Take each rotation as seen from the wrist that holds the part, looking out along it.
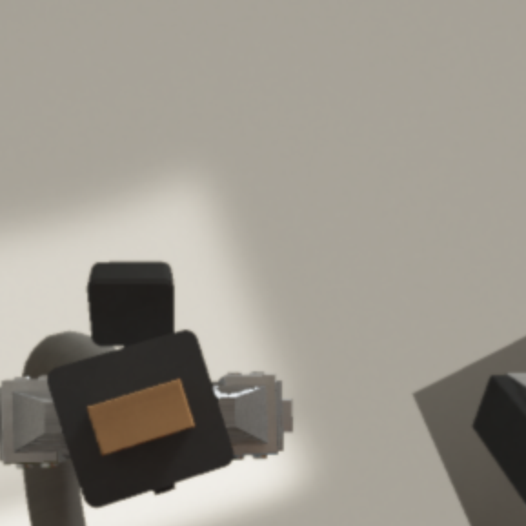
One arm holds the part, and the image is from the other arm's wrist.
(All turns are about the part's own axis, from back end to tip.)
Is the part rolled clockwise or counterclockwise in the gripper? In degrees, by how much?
Clockwise, 16°

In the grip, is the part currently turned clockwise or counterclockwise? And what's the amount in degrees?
Clockwise, 16°
